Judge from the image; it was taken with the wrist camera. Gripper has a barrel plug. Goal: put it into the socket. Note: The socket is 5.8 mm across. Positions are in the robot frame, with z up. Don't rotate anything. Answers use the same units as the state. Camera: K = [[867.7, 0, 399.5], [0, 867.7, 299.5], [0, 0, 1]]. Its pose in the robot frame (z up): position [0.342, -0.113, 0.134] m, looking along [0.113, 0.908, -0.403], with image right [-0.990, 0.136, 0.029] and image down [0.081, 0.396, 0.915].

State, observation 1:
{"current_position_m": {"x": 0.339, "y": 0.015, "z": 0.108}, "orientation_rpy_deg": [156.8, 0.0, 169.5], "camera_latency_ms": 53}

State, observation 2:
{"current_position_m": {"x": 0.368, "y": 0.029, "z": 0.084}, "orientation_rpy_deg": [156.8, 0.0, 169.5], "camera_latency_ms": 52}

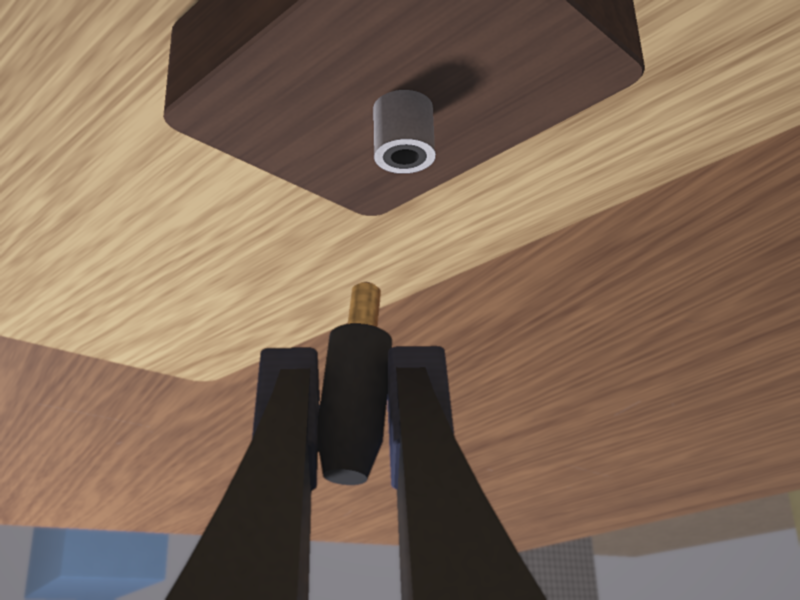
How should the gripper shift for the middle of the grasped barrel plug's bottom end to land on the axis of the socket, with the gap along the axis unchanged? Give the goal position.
{"x": 0.361, "y": 0.034, "z": 0.084}
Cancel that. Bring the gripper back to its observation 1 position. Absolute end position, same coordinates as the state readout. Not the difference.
{"x": 0.339, "y": 0.015, "z": 0.108}
